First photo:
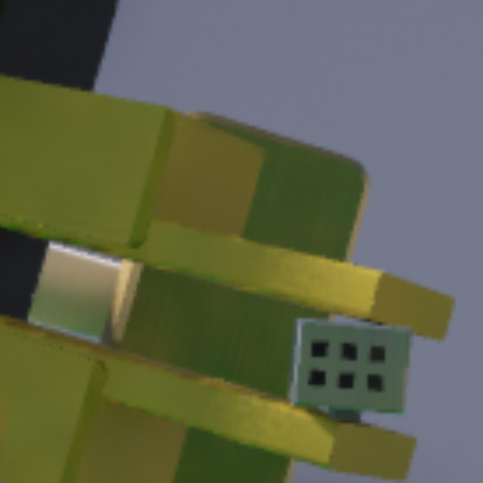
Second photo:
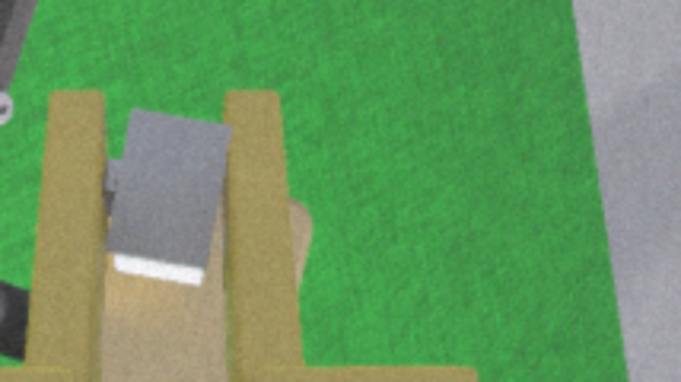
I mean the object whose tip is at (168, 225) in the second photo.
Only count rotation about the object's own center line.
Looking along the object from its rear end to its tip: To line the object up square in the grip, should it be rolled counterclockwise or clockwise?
counterclockwise
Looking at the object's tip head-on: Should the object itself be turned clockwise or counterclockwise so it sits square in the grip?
clockwise
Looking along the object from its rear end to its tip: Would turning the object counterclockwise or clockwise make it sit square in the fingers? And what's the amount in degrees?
counterclockwise, 10°
